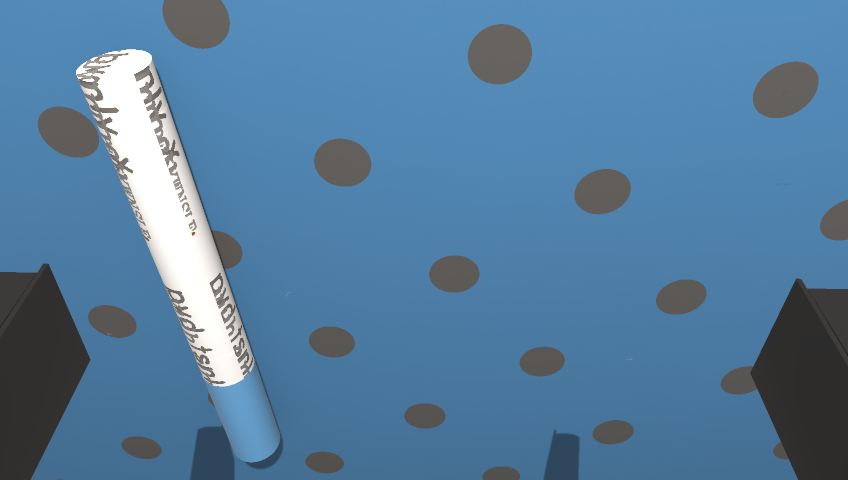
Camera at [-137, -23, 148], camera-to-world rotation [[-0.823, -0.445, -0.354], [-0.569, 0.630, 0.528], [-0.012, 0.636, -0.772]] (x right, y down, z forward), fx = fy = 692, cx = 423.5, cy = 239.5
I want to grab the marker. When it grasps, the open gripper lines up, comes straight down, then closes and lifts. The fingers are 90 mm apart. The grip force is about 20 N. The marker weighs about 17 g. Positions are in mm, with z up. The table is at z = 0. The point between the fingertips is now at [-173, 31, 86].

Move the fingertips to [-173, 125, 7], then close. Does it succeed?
Yes.
